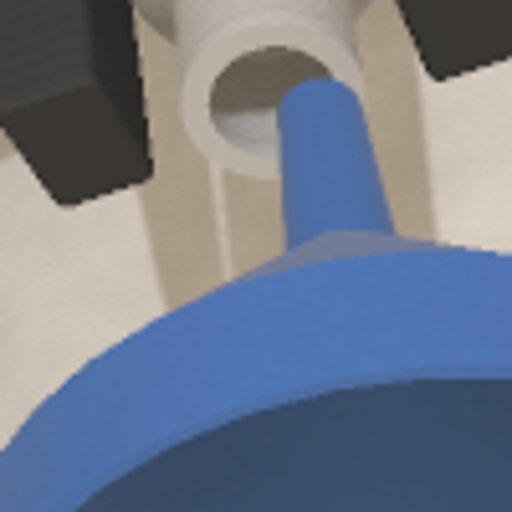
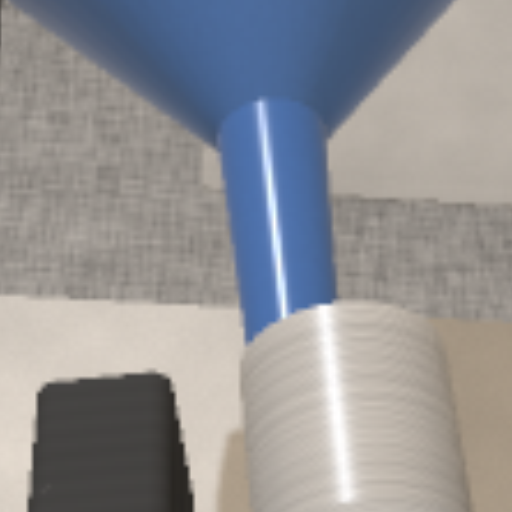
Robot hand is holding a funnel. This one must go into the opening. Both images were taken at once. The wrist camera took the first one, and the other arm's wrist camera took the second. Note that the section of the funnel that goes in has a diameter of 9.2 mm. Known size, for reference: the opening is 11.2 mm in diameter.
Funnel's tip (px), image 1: (320, 115)
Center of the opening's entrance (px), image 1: (274, 102)
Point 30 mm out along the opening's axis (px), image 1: (302, 323)
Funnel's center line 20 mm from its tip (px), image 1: (342, 257)
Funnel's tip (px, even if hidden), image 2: (294, 351)
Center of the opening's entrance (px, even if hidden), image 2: (343, 364)
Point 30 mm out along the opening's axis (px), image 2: (307, 79)
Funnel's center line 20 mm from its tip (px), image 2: (273, 158)
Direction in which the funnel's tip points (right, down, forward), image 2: [0.10, 0.80, -0.59]
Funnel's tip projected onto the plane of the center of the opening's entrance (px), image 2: (297, 378)
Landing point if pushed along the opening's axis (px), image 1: (317, 98)
